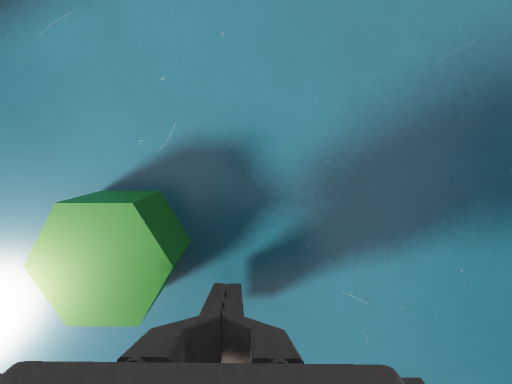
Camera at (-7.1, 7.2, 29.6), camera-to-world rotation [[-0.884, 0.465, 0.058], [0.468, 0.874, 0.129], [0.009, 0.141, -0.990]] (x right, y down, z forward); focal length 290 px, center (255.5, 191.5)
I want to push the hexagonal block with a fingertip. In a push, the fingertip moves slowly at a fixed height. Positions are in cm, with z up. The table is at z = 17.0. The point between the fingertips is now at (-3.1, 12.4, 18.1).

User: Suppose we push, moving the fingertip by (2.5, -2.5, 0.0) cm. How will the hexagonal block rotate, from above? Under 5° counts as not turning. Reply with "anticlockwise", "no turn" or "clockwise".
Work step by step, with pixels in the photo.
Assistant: The push goes from (227, 304) to (147, 281).
In the photo, it goes mostly left.
The center of mass is at (118, 251). Projected to the push's height, it's at (122, 248).
The push's line passes below the center of mass.
Pushing left, below the center of mass, turns it clockwise.
Answer: clockwise
